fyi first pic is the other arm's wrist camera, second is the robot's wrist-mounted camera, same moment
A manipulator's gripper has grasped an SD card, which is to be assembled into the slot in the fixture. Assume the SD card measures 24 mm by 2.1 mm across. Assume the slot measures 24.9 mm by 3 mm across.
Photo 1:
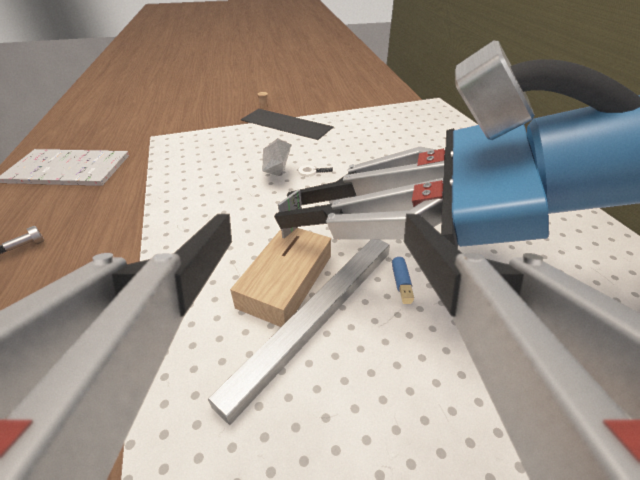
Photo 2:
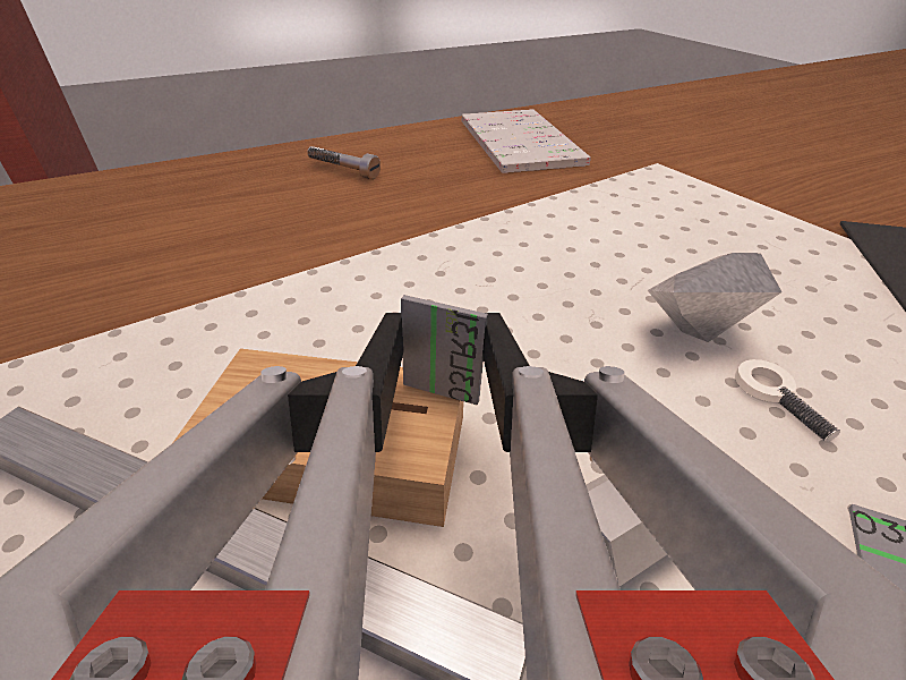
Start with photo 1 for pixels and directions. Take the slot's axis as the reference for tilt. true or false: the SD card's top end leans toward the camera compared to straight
false
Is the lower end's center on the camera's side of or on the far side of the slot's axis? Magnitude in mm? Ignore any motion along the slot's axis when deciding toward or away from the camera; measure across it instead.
16 mm to the far side
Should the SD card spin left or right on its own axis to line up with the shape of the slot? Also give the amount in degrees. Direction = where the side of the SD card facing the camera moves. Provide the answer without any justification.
11° right
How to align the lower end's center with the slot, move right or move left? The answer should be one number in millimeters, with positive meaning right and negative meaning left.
-3
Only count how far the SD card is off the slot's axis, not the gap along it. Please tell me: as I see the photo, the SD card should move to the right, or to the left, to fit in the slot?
To the left
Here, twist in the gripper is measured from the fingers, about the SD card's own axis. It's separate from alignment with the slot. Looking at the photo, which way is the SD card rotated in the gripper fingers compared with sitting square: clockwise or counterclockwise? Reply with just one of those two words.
clockwise
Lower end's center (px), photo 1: (292, 230)
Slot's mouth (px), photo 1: (290, 245)
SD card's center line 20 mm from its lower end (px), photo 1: (290, 209)
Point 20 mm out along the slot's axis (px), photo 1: (289, 225)
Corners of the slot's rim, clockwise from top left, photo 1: (296, 235), (299, 236), (284, 256), (281, 255)
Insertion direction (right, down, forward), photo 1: [0.01, 0.75, 0.66]
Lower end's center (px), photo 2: (440, 393)
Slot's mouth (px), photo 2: (386, 405)
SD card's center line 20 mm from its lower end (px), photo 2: (442, 341)
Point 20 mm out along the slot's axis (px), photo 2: (381, 356)
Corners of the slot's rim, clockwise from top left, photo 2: (348, 396), (428, 406), (426, 414), (345, 403)
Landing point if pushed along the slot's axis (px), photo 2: (440, 396)
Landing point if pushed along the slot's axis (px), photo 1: (293, 231)
